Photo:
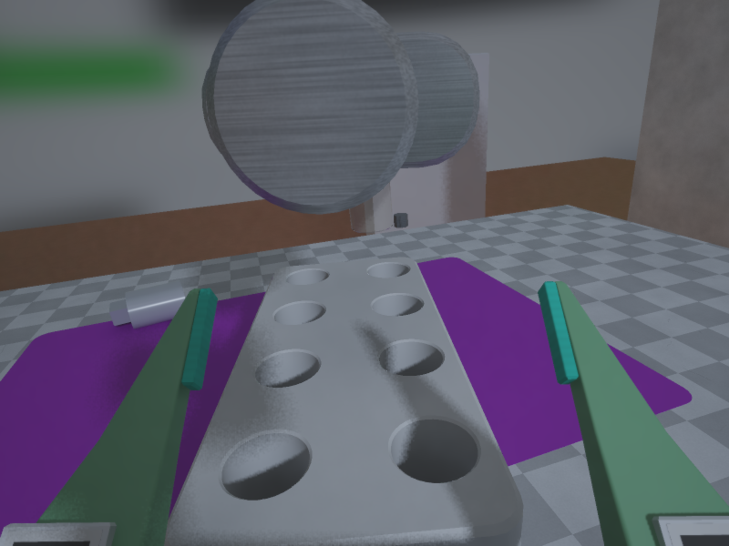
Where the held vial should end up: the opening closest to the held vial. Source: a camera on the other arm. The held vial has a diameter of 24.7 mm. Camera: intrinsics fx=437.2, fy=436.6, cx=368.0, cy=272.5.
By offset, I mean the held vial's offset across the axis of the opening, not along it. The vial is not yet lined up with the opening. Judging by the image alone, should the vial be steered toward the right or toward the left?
Toward the right
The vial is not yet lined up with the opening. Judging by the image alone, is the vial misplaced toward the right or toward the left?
Toward the left
